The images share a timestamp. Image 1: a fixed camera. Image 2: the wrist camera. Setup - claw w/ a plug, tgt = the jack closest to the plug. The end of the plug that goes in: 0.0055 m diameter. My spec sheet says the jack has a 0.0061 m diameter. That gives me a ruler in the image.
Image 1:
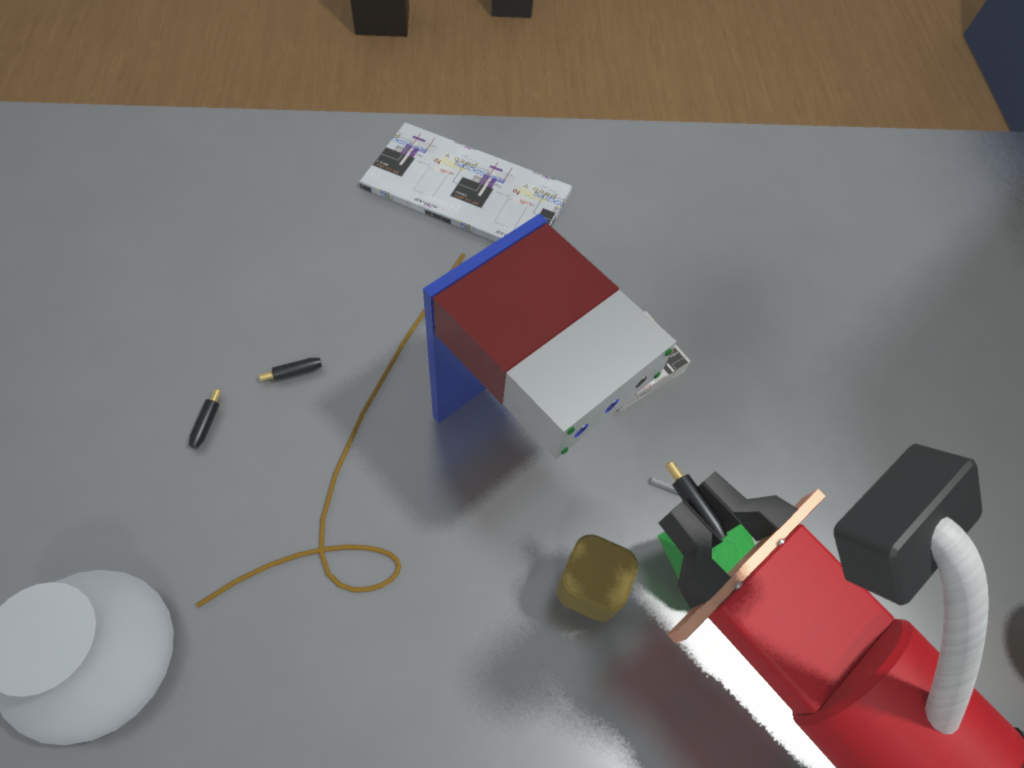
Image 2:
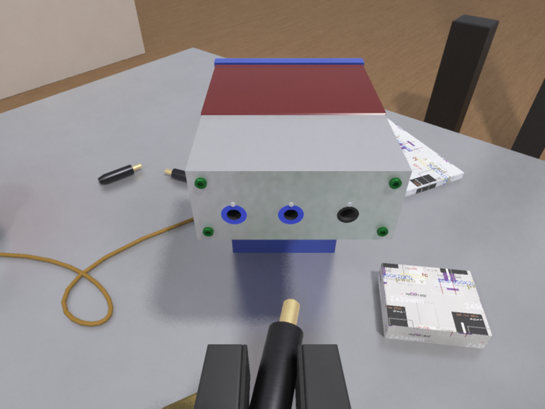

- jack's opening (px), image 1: [611, 406]
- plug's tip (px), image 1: [668, 463]
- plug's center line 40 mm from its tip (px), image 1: [712, 526]
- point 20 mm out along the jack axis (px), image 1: [637, 430]
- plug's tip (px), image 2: [292, 302]
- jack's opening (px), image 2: [290, 214]
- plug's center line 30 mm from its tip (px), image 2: [273, 393]
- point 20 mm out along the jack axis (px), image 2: [292, 249]
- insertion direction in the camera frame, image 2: [0.00, -0.65, 0.76]
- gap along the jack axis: 45 mm
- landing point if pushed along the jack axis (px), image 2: [287, 211]
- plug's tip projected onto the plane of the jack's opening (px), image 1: [610, 406]
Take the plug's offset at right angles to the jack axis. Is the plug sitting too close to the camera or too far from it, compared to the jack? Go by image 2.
Too close
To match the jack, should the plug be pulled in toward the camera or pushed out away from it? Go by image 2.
Pushed out
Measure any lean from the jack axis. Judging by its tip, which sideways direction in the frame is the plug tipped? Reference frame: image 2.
Right
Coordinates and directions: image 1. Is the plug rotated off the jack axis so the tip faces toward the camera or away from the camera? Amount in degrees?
away, 5.6 degrees
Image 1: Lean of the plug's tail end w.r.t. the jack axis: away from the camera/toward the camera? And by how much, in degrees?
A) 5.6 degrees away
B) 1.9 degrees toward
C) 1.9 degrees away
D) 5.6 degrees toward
D
